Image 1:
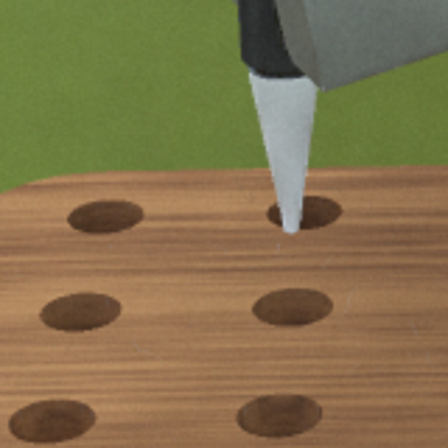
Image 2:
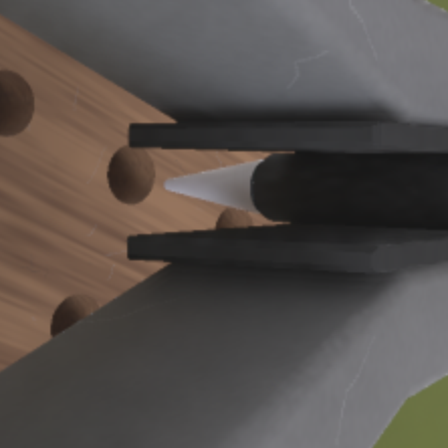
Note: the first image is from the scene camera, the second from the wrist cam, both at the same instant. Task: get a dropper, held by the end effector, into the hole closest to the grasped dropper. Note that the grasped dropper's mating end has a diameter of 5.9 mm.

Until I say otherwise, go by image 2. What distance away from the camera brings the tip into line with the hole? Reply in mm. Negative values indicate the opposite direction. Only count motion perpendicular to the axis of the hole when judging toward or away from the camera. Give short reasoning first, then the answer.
Image 2: tip at [168, 184], hole at [131, 174]
Image 1: tip at [291, 229], hole at [292, 307]
Let g be the gap along the axis, d the offset away from image 2's camera, and s the offset downward in image 2
s ≈ 1.0 mm
In image 2 it looks 3.9 mm out along the axis: 0.64 g + 0.77 d = 3.9
In image 1 it looks 6.4 mm out along the axis: 0.88 g - 0.15 d + 0.45 s = 6.4
Solving: g = 6.7 mm, d = -0.5 mm
Answer: 0.5
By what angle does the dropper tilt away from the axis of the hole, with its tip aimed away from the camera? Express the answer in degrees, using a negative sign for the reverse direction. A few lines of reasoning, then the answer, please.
If it were straight, the dropper would be seen about 42° from end-on
It's seen about 42° from end-on
Its back end leans 42 - 42 = 0°
Answer: 0
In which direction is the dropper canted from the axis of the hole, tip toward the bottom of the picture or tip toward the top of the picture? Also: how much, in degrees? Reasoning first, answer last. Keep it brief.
Tip at [168, 184]
30 mm back along its center line: [388, 190]
If it were straight, that would be at [388, 190]
The difference has a component of 0.0 px toward the top of the picture
At about 10.79 px/mm, that's 0.0 / 10.79 = 0.0 mm
Its back end leans asin(0.0 / 30) = 0° that way
Answer: 0°
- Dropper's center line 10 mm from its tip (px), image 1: [286, 121]
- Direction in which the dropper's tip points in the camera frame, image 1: [-0.01, 0.92, 0.39]
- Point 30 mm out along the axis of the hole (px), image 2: [337, 178]
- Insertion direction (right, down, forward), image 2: [-0.81, -0.01, 0.59]
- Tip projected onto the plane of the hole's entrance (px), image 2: [127, 183]
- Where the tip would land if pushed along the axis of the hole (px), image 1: [295, 300]
